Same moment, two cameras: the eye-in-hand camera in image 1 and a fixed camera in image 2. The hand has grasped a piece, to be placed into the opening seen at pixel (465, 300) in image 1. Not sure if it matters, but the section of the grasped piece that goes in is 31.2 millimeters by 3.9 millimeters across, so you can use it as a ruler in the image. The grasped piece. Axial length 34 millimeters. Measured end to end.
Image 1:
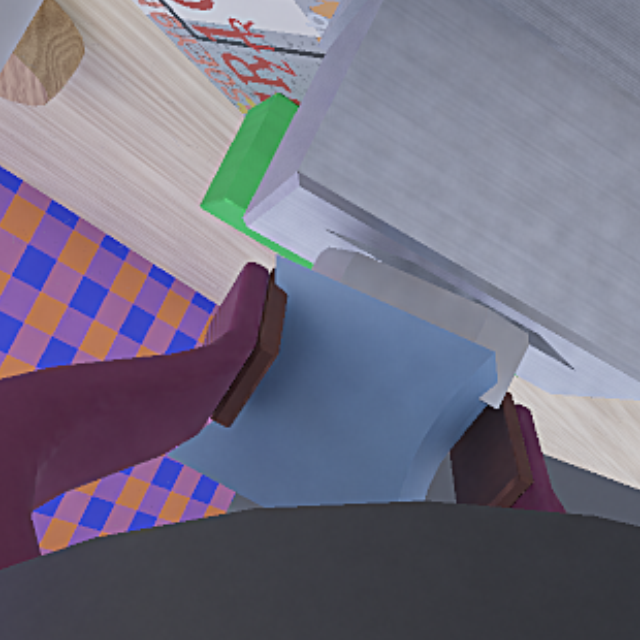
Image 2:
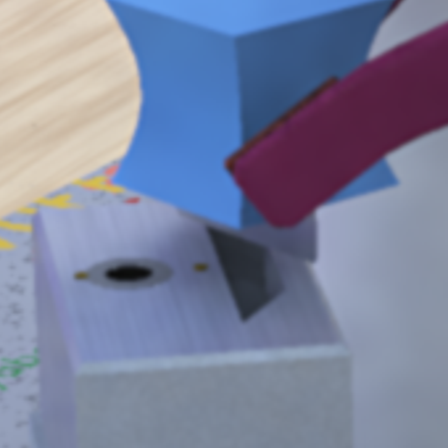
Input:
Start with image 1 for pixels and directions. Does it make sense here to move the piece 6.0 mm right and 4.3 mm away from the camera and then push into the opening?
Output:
Not yet. Roll the piece 31 degrees clockwise, as seen from its back end. Then make that move, and guide it straight in.

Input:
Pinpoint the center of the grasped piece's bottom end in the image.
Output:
(423, 284)

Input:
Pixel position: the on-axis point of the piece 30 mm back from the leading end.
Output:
(317, 489)

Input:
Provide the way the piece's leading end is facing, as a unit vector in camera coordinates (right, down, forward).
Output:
[0.46, -0.88, 0.14]

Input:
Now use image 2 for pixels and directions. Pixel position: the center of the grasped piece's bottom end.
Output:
(256, 236)

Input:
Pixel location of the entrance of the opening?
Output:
(248, 265)

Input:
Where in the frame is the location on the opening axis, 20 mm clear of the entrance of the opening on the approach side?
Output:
(244, 126)

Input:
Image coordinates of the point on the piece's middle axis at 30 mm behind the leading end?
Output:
(249, 26)

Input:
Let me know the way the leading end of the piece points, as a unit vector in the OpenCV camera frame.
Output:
[0.06, 0.95, 0.31]

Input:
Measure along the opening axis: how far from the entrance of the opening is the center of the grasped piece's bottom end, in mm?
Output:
1.4 mm

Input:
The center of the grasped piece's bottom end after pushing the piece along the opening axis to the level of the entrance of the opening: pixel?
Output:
(256, 245)

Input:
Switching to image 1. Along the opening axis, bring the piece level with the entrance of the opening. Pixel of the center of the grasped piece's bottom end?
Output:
(428, 274)

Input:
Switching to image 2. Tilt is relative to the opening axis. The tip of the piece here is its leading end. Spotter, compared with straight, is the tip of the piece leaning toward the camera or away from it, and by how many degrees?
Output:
Toward the camera, 2°

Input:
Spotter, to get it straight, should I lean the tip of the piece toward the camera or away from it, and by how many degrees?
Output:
Away from the camera, 2°
